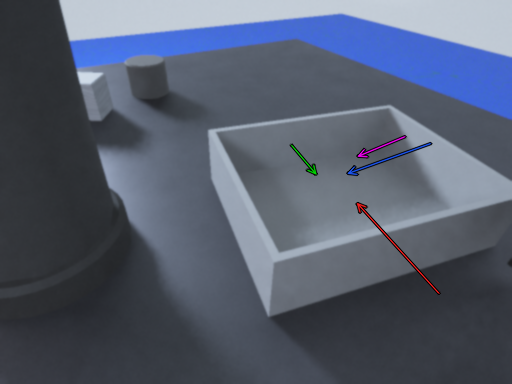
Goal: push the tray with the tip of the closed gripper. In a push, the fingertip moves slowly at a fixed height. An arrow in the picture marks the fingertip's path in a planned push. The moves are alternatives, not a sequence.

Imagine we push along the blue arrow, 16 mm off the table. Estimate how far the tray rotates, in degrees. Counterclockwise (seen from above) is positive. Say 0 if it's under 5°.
8

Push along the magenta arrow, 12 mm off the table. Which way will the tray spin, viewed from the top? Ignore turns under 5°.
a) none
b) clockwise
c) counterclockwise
c

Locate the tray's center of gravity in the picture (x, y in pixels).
(342, 193)
